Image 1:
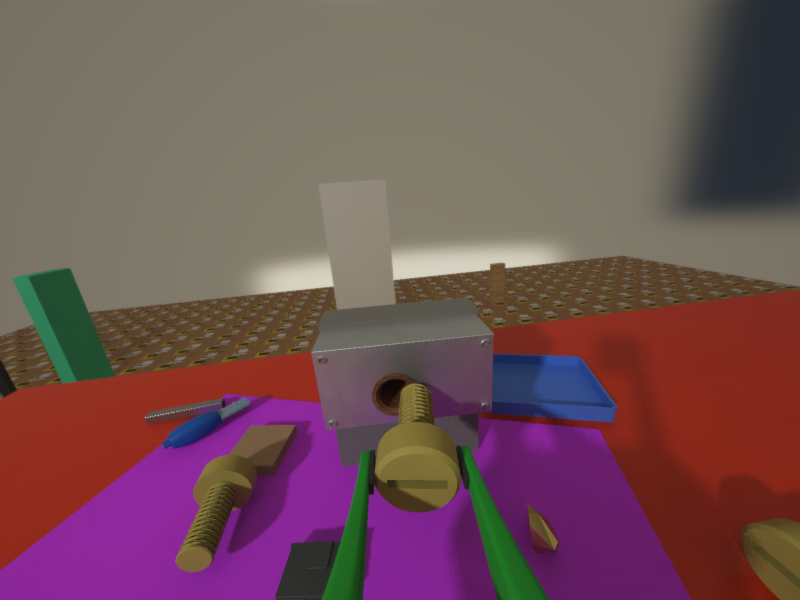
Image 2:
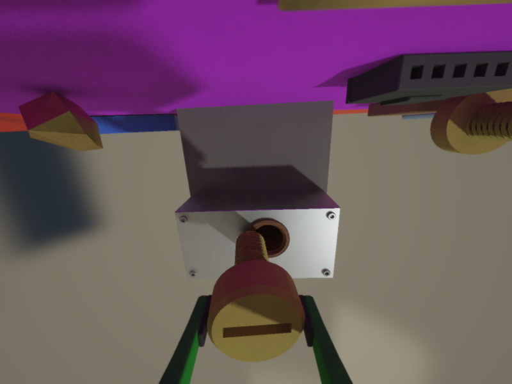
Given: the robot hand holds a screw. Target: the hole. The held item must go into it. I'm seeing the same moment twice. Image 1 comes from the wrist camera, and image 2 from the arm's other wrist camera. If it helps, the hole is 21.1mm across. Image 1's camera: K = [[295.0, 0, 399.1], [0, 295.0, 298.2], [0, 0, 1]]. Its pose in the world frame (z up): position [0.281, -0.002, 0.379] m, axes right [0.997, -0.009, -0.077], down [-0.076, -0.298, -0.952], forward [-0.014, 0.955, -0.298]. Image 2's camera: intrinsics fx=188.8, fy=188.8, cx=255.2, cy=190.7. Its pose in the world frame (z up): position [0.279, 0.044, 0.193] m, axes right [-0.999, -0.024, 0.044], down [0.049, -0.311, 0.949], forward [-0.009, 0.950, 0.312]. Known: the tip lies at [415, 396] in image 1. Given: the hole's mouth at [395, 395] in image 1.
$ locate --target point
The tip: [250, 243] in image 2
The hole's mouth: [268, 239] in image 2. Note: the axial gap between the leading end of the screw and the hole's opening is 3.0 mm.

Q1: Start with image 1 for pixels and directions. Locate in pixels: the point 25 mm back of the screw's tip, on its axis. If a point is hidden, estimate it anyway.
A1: [416, 425]
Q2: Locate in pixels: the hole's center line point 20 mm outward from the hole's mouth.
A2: [398, 417]
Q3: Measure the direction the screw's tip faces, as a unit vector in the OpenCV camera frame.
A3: [0.04, -0.32, 0.95]
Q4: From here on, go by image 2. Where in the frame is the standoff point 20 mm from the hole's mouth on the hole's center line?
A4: [268, 259]
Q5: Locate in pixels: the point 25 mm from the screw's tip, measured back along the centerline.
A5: [252, 268]
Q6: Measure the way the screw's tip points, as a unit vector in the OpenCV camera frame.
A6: [-0.07, -0.29, 0.96]
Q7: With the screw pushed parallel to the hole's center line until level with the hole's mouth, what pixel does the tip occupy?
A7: [250, 240]
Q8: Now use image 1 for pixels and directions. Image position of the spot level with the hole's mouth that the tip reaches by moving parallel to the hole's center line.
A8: [415, 393]
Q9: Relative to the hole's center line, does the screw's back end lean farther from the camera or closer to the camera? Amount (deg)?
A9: 1° farther
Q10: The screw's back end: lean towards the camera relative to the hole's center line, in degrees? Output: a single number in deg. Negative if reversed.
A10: -1
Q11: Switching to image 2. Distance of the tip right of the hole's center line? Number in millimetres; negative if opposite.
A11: -12.2
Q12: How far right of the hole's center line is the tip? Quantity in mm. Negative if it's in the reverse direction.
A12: -12.2
